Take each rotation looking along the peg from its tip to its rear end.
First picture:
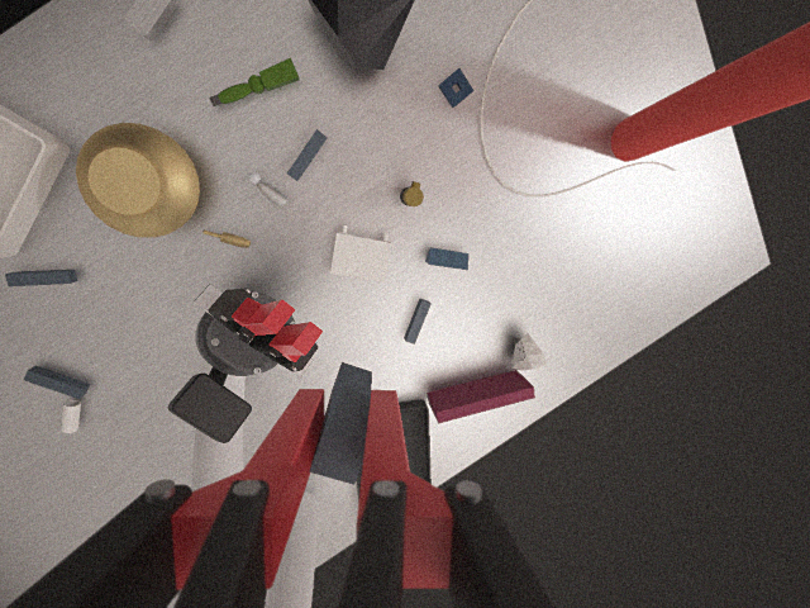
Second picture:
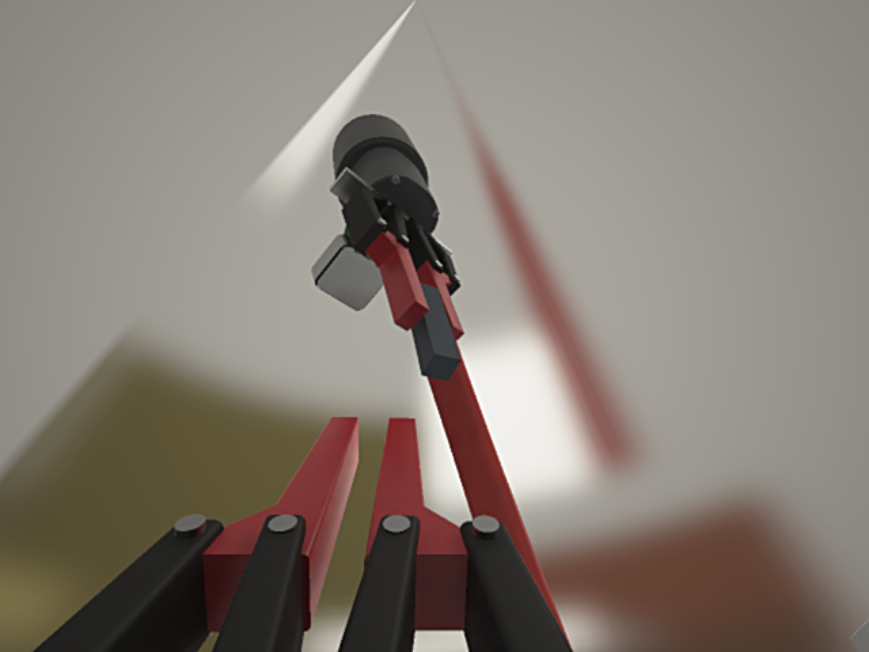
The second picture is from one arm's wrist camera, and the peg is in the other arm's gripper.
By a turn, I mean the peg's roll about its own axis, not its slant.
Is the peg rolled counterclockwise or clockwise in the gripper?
Counterclockwise
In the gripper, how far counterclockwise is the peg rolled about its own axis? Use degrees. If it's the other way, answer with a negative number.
+18
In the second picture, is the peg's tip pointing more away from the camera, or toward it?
Toward
